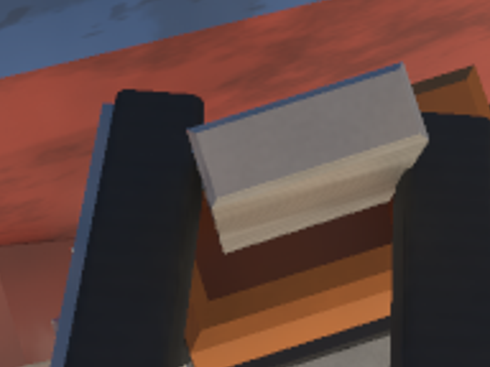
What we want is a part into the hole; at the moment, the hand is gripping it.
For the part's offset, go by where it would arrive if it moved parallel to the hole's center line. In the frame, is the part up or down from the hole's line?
It's up from the line in the frame.
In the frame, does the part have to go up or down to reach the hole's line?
It has to go down in the frame.
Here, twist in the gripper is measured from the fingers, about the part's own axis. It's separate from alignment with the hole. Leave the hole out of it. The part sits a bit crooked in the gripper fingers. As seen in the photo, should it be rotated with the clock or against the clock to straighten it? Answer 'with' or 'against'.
with
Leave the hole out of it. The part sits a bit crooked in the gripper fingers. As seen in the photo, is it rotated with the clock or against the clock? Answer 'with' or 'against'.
against
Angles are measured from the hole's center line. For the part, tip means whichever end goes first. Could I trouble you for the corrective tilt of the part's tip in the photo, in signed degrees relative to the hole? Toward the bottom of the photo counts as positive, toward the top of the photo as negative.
+5.5°
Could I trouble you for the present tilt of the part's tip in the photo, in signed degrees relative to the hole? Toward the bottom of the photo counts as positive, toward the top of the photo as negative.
-5.5°
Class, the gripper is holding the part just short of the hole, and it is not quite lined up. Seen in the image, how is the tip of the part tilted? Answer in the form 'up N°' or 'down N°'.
up 5.5°
